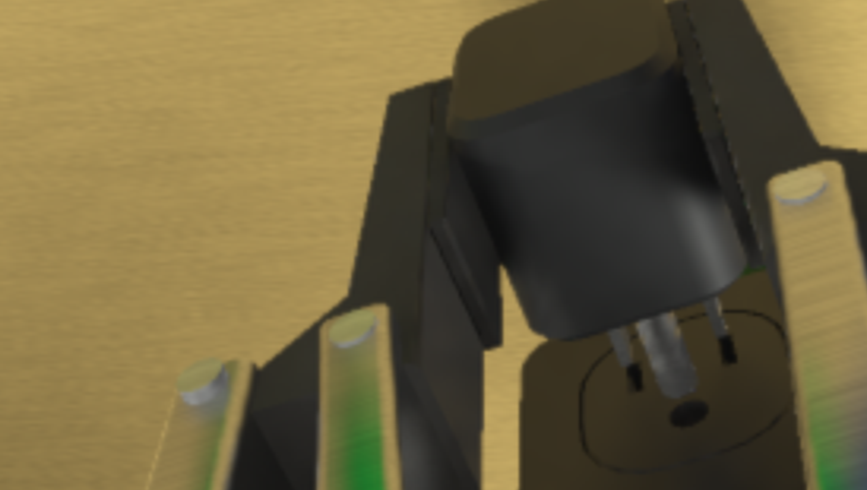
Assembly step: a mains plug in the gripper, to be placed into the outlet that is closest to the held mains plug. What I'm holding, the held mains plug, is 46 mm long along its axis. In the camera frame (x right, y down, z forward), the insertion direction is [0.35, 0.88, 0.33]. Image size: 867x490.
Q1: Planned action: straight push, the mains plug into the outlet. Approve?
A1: Yes. It's lined up and straight, so push it straight in.
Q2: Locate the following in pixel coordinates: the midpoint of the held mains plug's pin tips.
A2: [676, 361]
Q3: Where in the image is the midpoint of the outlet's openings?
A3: [684, 386]
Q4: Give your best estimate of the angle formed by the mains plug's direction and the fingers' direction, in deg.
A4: 95°
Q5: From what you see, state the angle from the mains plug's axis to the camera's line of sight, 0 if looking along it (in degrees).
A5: 57°
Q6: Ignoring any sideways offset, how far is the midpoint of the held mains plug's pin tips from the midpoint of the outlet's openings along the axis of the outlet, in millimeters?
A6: 4 mm
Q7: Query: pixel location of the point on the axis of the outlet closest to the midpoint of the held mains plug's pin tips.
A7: [675, 361]
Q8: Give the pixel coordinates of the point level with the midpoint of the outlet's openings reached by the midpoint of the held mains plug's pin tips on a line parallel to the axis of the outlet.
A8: [686, 386]
